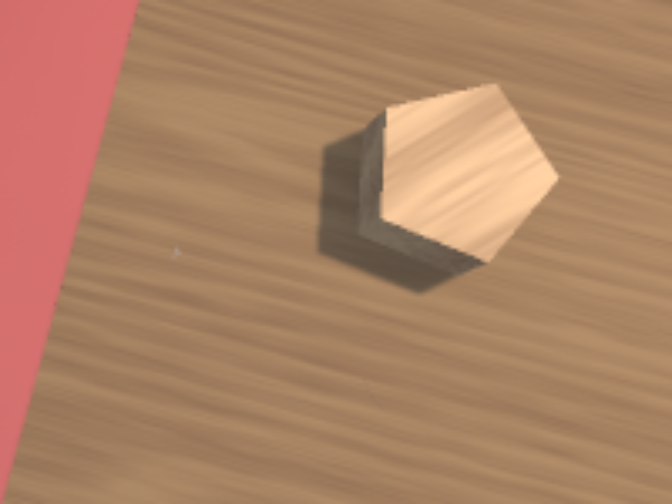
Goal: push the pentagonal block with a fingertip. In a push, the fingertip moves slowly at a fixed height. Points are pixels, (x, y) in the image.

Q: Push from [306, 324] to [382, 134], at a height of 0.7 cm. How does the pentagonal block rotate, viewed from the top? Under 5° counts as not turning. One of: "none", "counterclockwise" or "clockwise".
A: clockwise
